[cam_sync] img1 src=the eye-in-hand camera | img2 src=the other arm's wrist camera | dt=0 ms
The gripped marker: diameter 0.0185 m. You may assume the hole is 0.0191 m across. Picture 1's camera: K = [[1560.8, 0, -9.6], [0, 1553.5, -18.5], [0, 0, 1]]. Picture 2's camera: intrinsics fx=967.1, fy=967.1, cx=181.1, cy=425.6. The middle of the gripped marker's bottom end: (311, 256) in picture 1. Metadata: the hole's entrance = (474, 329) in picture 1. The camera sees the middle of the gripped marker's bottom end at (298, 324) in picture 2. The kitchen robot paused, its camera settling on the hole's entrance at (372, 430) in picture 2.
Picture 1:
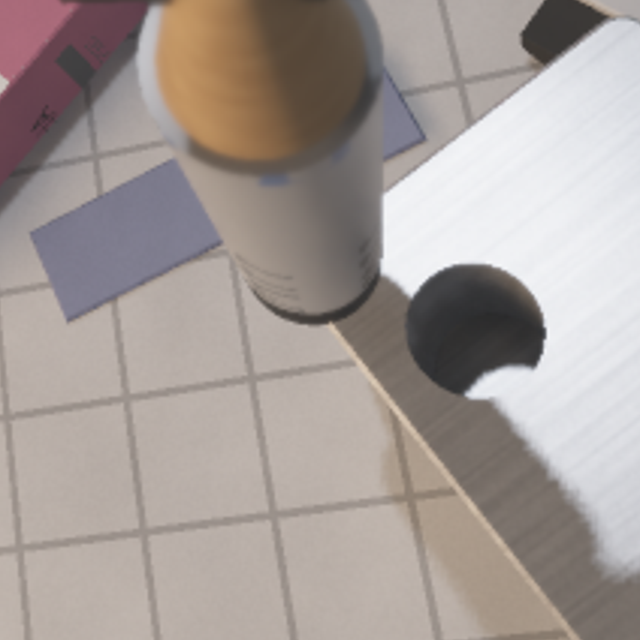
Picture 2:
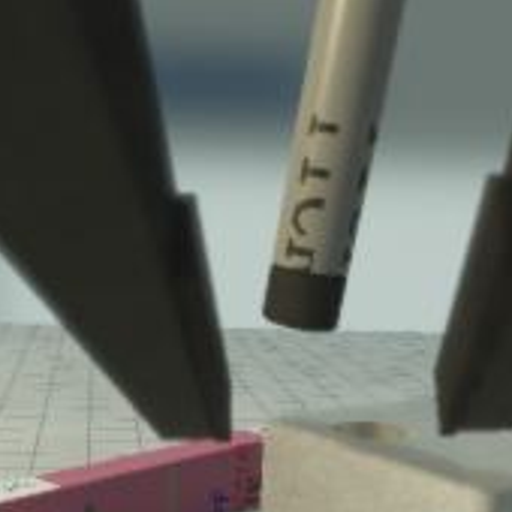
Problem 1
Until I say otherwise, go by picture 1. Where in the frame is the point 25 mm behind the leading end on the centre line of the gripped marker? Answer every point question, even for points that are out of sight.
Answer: (302, 224)

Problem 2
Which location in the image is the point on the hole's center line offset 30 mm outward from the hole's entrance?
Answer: (454, 288)

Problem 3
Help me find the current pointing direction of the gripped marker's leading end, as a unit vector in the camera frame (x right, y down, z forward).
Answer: [0.23, 0.32, 0.92]

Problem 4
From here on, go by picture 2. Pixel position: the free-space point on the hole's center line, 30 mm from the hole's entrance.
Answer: (382, 303)

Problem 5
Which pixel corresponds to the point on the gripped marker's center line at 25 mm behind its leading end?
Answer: (319, 218)

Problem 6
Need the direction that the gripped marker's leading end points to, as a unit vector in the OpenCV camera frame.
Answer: [-0.16, 0.94, 0.29]

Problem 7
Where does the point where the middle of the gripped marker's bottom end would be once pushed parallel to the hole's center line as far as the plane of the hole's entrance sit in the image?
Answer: (292, 421)

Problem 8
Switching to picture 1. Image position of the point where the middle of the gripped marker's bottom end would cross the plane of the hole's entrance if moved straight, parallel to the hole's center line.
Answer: (339, 290)

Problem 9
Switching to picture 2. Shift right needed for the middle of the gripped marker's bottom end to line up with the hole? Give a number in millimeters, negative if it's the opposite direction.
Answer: +19.1

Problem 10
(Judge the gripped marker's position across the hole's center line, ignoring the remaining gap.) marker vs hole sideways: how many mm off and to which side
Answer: 19.1 mm, left

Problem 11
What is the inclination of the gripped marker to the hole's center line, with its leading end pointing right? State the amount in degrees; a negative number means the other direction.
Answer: -8

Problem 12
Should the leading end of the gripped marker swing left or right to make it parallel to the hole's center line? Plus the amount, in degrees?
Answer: 8° right

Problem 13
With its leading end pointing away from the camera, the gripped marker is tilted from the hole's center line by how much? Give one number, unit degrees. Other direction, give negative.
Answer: +3

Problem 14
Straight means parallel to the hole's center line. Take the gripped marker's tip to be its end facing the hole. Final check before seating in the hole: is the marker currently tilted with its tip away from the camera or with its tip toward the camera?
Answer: It is tilted with its tip 3° away from the camera.

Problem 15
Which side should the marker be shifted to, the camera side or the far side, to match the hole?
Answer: The camera side, 3.9 mm.

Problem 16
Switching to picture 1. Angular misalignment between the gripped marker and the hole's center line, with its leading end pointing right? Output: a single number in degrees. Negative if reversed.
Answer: -7

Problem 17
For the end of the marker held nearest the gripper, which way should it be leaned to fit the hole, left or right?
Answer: left

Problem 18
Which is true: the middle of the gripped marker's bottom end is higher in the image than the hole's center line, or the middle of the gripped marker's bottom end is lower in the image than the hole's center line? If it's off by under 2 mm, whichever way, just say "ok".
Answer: Higher

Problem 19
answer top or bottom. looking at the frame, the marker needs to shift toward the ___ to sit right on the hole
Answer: bottom

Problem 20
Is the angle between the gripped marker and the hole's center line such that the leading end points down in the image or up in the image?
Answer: Up

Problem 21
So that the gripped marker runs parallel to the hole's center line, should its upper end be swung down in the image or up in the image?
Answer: Up

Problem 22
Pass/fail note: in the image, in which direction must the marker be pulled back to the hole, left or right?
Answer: Right
